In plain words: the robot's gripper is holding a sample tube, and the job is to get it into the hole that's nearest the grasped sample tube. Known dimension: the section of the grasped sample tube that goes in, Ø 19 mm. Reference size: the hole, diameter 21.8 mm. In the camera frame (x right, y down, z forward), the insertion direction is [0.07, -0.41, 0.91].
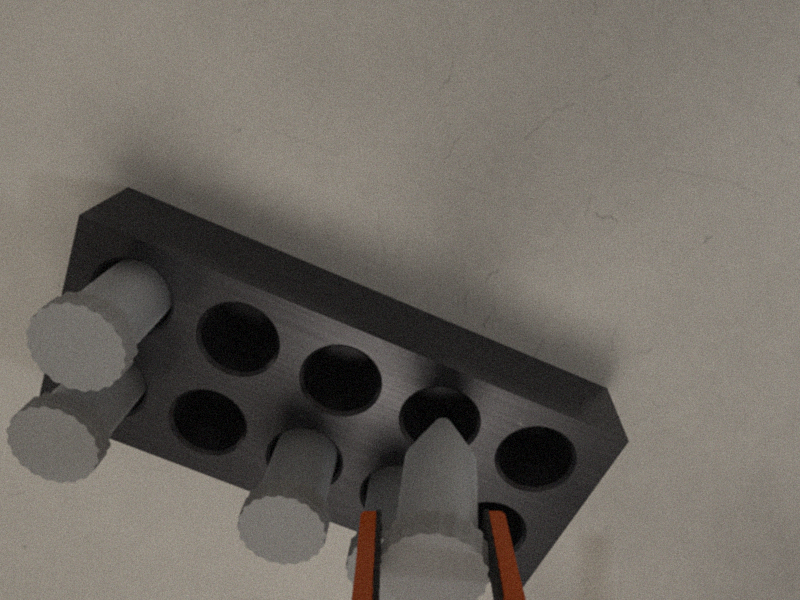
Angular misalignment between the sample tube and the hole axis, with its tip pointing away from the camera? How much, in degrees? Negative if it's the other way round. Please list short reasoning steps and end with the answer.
If it were straight, the sample tube would be seen about 35° from end-on
It's seen about 37° from end-on
Its back end leans 37 - 35 = 2° farther from the camera, so its tip points closer to the camera
Answer: -2
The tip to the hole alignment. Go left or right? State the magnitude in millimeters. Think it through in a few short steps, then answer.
Tip at (443, 424), hole at (439, 421)
Gap along the axis ≈ 2.9 mm
Pushed straight in, it lands at (443, 418)
Its miss has a component of 3.6 px right
Scale that way ≈ 3.48 px/mm
Offset = 3.6 / 3.48 = 1.0 mm
Answer: 1.0 mm left
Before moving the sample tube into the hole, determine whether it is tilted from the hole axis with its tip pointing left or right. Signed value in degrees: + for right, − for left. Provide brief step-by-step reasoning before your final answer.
Tip at (443, 424)
50 mm back along its center line: (433, 566)
If it were straight, that would be at (440, 561)
The difference has a component of 6.4 px left
At about 4.68 px/mm, that's 6.4 / 4.68 = 1.4 mm
Its back end leans asin(1.4 / 50) = 2° that way, so its tip points right
Answer: 2
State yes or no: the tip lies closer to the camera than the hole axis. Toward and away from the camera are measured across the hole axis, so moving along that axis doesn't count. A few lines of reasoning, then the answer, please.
Tip at (443, 424), hole at (439, 421)
Gap along the axis ≈ 2.9 mm
Pushed straight in, it lands at (443, 418)
Its miss has a component of 2.6 px closer to the camera
Scale that way ≈ 2.9 px/mm
Offset = 2.6 / 2.9 = 0.9 mm
Answer: Yes
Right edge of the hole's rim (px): (477, 422)
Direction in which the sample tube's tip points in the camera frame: [0.10, -0.44, 0.89]
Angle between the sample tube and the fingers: 6°
